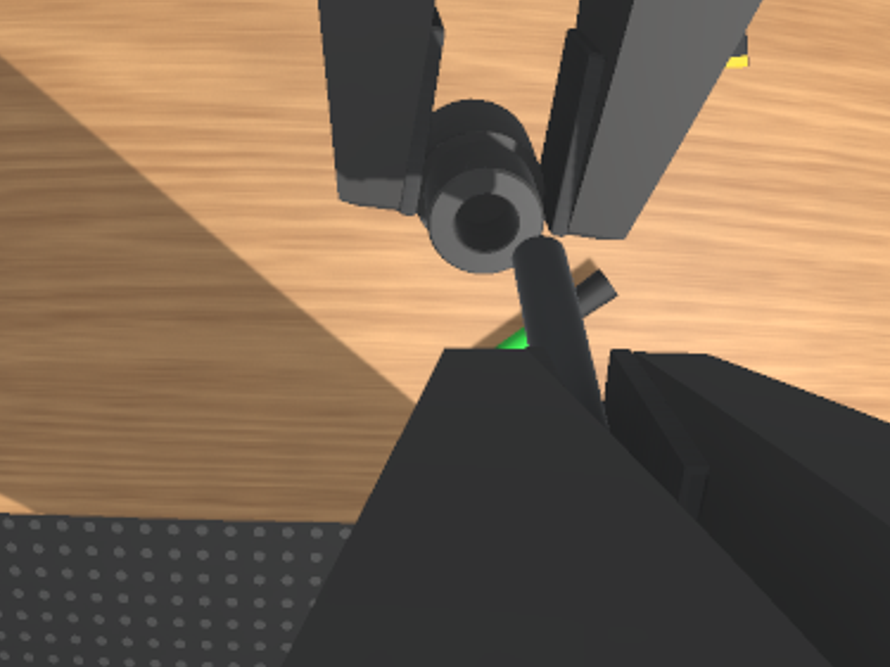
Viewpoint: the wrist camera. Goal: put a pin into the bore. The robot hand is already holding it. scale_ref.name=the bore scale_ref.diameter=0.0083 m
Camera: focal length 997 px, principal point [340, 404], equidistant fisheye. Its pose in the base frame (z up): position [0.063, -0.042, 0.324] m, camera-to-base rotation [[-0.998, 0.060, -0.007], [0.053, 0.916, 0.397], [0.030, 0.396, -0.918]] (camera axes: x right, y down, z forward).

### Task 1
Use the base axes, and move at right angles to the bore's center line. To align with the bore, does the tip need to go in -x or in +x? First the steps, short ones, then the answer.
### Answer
Move right ≈ -5.4 mm, along [-0.96, -0.24, 0.13]
Move away from the camera ≈ -0.4 mm, along [-0.26, 0.95, -0.19]
x: -5.4 × -0.96 + -0.4 × -0.26 = 5.3 mm
So: +x

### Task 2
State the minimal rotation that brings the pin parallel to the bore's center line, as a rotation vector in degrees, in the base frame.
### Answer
[11, 1, -1]

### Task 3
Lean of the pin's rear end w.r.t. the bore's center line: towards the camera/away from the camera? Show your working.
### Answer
Tip at [538, 254]
20 mm back along its center line: [564, 372]
If it were straight, that would be at [564, 342]
The difference has a component of 31.1 px away from the camera
At about 7.9 px/mm, that's 31.1 / 7.9 = 3.9 mm
Its rear end leans asin(3.9 / 20) = 11° that way, so its tip points towards the camera
So: Away

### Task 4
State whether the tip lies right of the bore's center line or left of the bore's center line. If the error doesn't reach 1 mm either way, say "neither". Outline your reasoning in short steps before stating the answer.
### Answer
Tip at [538, 254], bore at [486, 223]
Gap along the axis ≈ 10.8 mm
Pushed straight in, it lands at [526, 216]
Its miss has a component of 41.0 px right
Scale that way ≈ 7.67 px/mm
Offset = 41.0 / 7.67 = 5.3 mm
So: Right

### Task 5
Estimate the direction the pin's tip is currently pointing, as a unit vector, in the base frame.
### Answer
[-0.05, -0.40, -0.91]

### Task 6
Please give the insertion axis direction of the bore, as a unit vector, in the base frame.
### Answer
[-0.07, -0.21, -0.97]
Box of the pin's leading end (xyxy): [516, 236, 560, 271]
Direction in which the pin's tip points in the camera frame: [0.00, -0.73, 0.68]
